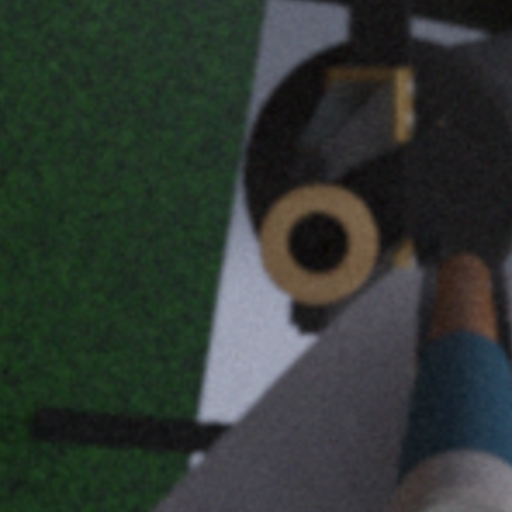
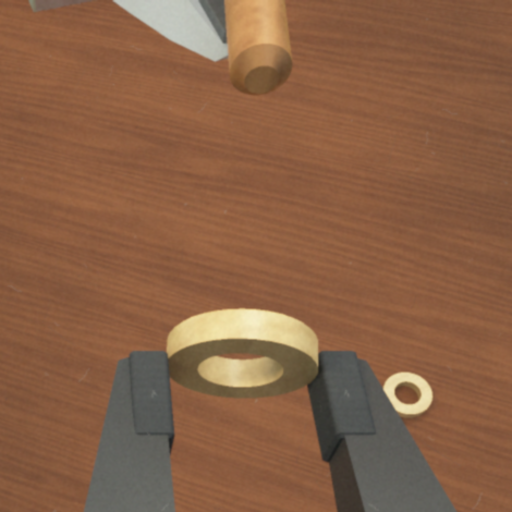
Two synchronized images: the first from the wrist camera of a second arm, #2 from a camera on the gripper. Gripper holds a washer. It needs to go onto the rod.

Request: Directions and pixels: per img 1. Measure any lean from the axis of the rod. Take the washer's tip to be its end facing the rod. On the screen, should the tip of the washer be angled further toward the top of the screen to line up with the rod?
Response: No
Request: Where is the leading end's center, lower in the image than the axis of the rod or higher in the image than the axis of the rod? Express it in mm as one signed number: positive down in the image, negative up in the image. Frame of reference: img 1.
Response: -1.4
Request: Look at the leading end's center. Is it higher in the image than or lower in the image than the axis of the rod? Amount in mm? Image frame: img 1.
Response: Higher, 1.4 mm
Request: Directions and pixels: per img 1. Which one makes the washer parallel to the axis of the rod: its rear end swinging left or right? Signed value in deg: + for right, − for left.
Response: +7
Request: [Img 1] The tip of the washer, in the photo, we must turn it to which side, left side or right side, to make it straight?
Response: left
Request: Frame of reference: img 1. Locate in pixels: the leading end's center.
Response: x=317, y=244
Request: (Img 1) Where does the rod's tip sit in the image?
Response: x=463, y=277
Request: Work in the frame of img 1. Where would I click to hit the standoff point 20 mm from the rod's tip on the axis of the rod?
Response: x=463, y=254
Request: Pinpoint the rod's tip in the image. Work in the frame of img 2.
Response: x=261, y=79
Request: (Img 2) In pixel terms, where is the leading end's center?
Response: x=241, y=342
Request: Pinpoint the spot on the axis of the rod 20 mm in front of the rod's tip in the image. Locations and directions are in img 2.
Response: x=273, y=200
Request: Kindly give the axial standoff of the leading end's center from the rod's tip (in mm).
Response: 22.6 mm
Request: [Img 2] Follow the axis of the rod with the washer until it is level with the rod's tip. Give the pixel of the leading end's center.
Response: x=233, y=220
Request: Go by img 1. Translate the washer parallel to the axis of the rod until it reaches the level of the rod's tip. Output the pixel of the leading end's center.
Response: x=295, y=268
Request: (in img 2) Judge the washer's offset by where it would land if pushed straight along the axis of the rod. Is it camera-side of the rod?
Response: No.
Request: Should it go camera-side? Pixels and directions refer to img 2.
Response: Yes.
